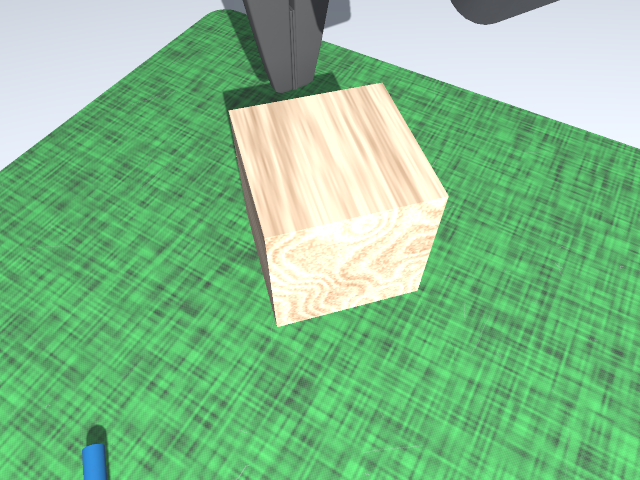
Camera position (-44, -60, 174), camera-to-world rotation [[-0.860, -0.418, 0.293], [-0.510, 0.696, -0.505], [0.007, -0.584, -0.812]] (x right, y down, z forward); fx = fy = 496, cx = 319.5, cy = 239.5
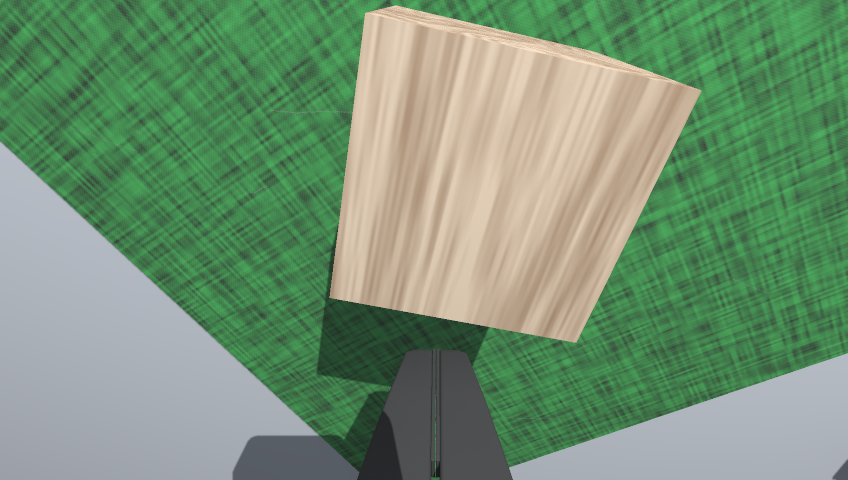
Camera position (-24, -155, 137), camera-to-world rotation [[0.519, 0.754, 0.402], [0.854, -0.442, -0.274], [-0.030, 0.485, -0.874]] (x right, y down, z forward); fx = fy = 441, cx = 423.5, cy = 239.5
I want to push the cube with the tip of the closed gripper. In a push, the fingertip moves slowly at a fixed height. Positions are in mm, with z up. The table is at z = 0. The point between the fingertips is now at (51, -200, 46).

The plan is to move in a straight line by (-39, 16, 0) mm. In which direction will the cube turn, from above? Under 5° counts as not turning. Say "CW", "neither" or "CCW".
CW

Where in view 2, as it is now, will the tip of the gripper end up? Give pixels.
(410, 222)

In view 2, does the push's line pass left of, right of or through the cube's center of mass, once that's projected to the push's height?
Left of it

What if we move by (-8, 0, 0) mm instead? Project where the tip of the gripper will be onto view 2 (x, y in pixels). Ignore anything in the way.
(421, 337)

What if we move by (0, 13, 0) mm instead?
(479, 338)

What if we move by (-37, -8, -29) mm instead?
(351, 218)

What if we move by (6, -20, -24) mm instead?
(394, 339)

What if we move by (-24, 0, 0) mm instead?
(388, 295)

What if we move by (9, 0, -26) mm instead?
(450, 320)

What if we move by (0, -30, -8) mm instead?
(352, 374)

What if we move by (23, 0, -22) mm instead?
(470, 354)
